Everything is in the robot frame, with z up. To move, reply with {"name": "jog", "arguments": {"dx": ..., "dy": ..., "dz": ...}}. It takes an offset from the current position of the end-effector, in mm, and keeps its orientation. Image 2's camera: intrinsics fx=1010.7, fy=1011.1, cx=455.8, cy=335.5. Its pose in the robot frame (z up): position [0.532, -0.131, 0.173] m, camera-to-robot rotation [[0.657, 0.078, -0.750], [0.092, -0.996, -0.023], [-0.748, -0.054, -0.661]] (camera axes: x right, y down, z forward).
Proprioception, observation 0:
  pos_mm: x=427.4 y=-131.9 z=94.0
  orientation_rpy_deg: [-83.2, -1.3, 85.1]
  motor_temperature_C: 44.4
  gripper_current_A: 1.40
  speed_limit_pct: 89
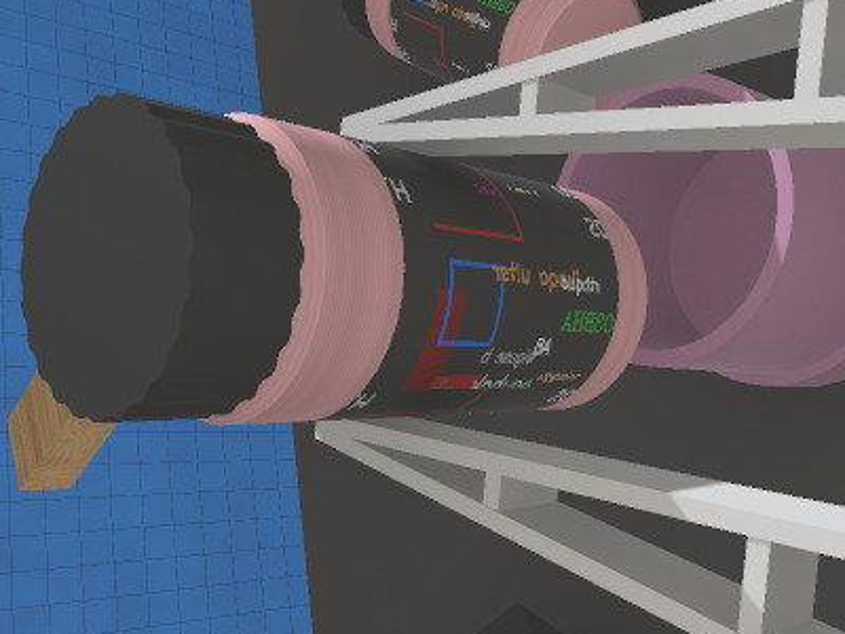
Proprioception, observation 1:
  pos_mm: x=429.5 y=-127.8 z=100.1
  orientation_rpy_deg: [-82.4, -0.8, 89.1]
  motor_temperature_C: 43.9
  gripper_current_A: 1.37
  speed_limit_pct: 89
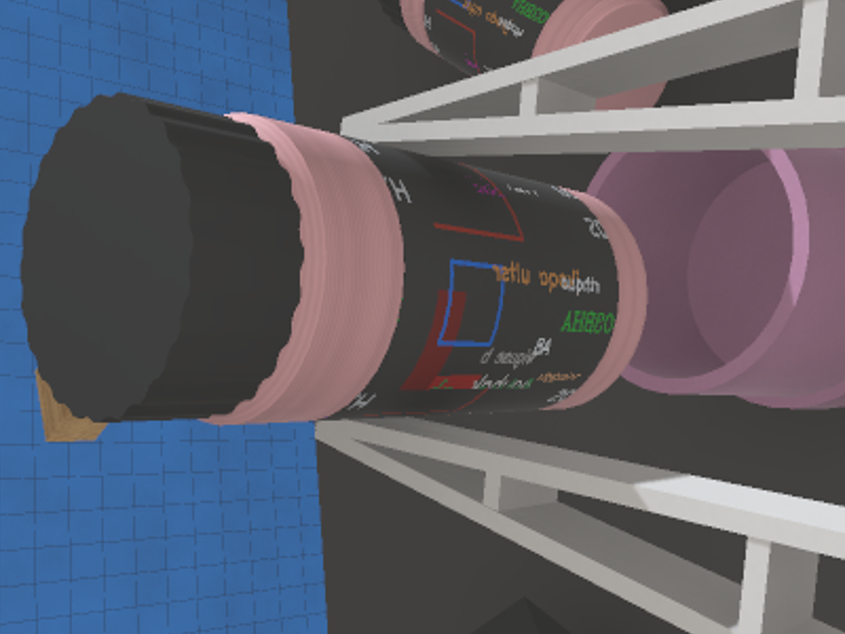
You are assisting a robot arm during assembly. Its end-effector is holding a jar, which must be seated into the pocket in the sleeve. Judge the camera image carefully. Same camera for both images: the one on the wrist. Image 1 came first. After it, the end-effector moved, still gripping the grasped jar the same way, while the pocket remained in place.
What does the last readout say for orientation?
[-82.4, -0.8, 89.1]
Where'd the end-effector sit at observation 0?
x=427.4 y=-131.9 z=94.0
